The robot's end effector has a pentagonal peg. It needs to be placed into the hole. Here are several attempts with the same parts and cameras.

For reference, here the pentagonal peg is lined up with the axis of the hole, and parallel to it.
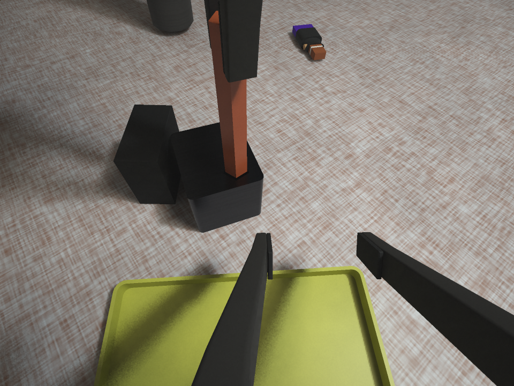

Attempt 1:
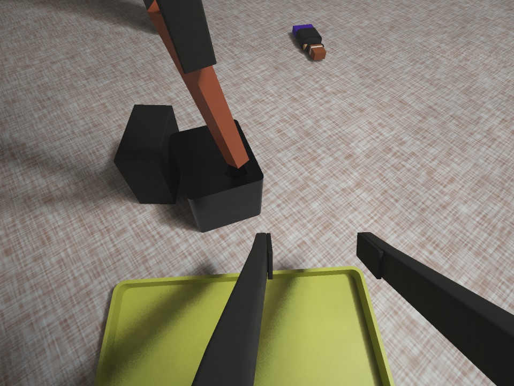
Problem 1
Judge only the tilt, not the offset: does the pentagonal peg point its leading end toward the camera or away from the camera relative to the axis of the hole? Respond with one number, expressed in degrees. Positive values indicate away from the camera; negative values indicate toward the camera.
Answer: +5
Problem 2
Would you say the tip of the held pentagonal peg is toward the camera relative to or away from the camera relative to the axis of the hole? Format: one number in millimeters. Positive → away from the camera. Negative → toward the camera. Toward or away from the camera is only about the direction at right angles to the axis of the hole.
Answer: -1.2
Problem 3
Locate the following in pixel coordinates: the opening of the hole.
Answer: (236, 169)
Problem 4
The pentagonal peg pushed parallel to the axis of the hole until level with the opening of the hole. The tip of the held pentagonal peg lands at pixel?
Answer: (238, 170)

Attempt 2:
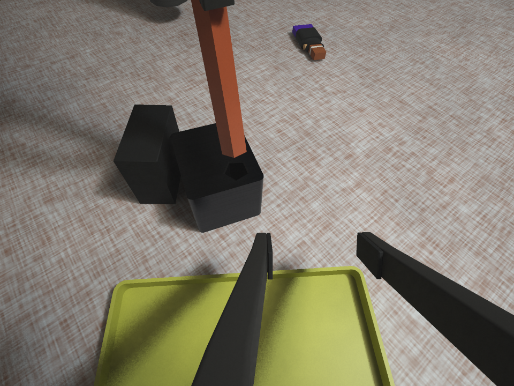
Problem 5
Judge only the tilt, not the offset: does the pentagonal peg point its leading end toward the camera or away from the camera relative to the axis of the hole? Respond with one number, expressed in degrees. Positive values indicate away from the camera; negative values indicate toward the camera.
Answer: -18
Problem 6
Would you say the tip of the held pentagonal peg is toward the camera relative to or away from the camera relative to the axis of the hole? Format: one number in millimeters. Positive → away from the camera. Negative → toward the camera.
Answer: -4.6
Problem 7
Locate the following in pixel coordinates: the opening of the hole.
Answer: (236, 169)
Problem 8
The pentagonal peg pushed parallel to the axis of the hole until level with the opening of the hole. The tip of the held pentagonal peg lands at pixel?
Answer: (236, 175)

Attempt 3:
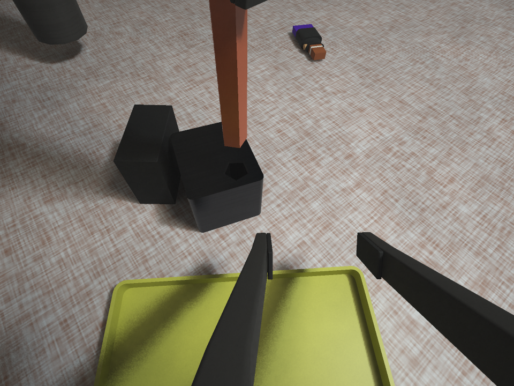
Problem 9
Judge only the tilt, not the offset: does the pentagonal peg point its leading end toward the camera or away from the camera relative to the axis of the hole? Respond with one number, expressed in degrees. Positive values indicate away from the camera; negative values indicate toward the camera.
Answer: +3
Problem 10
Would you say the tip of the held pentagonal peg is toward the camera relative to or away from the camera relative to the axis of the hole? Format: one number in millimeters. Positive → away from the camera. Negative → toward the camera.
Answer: -0.2
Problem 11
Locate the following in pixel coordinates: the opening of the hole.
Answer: (236, 169)
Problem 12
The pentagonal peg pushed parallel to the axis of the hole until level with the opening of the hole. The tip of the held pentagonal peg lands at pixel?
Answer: (236, 169)

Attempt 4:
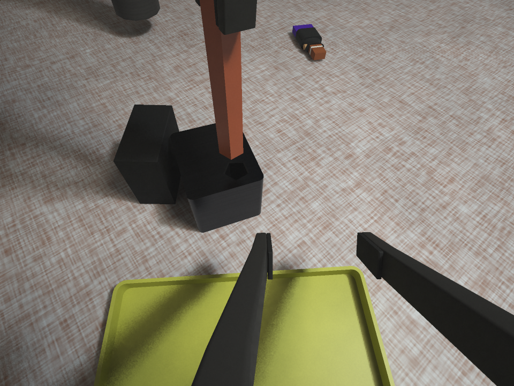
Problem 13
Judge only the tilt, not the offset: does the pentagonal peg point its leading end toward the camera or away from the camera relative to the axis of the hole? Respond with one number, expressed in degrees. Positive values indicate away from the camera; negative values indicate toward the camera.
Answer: 0
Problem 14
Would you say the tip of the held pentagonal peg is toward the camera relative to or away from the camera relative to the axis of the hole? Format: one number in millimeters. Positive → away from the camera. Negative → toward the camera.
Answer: -0.5
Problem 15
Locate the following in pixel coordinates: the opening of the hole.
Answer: (236, 169)
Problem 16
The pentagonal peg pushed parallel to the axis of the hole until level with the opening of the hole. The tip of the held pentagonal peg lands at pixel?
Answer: (233, 170)

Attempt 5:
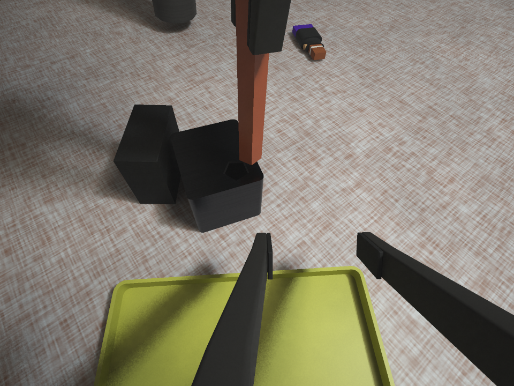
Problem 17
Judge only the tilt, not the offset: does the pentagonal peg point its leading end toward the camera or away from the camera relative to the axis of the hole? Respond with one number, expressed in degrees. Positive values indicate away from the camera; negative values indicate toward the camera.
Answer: -1
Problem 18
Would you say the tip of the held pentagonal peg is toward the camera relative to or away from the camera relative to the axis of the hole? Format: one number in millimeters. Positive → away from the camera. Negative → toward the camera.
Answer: +3.4
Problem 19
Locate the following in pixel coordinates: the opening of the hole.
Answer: (236, 169)
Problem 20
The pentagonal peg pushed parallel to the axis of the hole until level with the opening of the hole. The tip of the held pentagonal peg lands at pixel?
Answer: (249, 165)

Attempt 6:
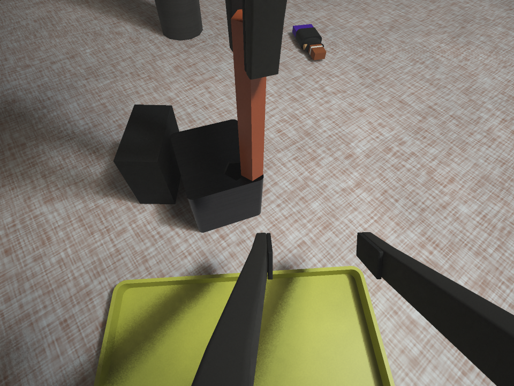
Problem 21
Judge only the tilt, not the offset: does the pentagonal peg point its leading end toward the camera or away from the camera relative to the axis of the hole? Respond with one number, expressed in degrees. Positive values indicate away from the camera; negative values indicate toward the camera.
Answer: -3
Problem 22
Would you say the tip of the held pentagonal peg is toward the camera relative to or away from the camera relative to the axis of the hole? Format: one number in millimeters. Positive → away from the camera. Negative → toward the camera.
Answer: -3.5
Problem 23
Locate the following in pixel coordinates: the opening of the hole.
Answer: (236, 169)
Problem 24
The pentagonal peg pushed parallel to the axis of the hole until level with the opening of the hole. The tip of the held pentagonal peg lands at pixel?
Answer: (251, 173)

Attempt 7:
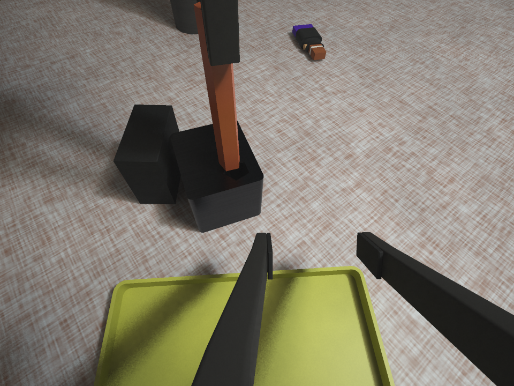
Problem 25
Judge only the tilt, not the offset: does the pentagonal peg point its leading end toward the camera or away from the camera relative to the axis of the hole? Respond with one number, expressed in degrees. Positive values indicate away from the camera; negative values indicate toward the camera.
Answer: -3
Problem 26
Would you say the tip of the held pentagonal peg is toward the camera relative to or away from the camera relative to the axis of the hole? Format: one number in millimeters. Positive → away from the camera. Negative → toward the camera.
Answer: +4.6
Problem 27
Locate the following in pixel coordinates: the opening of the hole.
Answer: (236, 169)
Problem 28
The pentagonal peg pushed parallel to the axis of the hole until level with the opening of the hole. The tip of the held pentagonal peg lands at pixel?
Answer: (230, 164)
